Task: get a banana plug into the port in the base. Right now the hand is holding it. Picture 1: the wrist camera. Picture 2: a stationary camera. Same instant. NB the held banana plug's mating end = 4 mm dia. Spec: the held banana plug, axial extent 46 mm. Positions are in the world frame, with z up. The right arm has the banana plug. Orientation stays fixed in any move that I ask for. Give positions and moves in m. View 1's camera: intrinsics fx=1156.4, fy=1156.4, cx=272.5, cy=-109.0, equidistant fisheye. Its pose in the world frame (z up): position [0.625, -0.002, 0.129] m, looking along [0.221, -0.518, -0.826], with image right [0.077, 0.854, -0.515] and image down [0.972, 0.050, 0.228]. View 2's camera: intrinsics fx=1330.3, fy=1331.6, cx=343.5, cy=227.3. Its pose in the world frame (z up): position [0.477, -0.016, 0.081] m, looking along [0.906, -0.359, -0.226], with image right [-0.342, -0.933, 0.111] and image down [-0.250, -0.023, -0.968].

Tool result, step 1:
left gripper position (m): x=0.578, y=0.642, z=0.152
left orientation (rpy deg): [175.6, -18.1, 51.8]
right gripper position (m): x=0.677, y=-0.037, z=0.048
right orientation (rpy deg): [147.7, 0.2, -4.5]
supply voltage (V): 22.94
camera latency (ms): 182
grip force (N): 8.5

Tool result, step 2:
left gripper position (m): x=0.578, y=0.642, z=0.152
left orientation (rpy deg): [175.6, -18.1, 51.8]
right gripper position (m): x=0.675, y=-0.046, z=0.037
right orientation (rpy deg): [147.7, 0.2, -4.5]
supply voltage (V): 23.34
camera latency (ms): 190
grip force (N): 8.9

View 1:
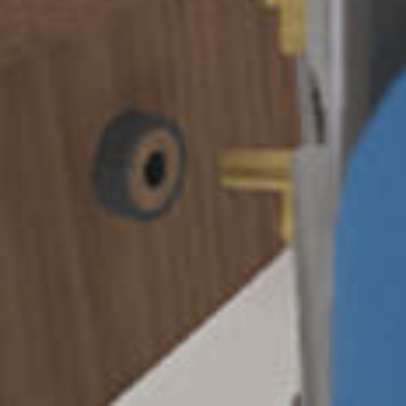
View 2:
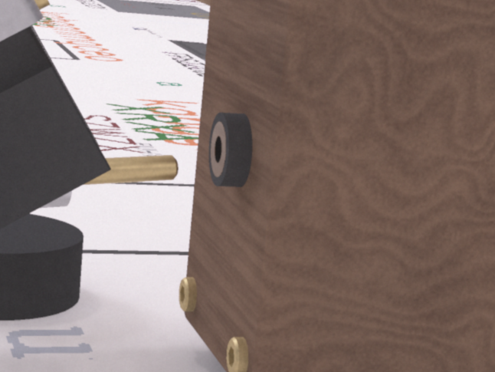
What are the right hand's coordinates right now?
x=0.675, y=-0.046, z=0.037
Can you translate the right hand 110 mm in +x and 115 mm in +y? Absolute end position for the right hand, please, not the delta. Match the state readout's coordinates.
x=0.785, y=0.069, z=0.037
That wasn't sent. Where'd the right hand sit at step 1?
x=0.677, y=-0.037, z=0.048
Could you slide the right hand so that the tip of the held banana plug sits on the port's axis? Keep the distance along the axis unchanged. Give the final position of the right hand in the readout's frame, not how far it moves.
x=0.675, y=-0.046, z=0.040
